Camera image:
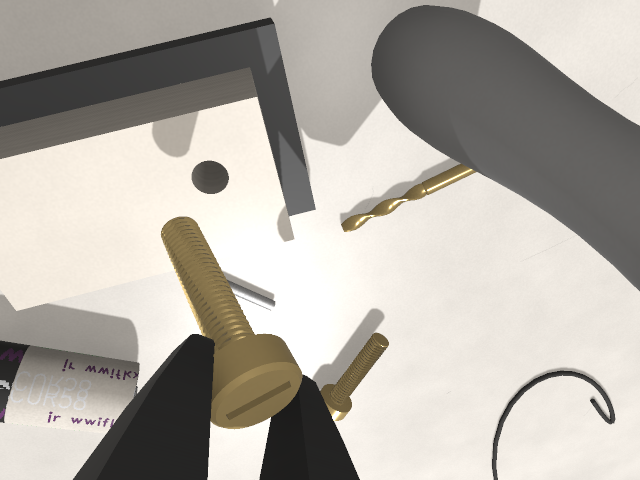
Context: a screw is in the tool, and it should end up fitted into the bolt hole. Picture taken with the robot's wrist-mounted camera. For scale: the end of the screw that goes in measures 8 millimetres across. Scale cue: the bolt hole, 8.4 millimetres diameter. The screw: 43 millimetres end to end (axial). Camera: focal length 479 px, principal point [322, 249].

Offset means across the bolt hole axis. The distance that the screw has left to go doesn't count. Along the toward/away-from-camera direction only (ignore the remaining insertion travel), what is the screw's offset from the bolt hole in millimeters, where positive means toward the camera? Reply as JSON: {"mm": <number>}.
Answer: {"mm": -5.6}
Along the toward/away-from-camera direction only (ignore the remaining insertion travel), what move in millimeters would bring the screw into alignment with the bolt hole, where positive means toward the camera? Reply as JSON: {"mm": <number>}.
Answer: {"mm": 5.6}
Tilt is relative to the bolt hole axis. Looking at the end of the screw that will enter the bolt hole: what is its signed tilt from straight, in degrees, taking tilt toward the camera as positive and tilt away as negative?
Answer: 6°
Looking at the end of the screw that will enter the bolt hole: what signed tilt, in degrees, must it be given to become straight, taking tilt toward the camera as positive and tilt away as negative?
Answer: -6°
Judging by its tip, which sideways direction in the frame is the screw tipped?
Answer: Left
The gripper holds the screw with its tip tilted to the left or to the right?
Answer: The tip is tilted to the left.
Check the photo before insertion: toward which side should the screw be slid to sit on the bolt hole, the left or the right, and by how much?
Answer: The right, 5.6 mm
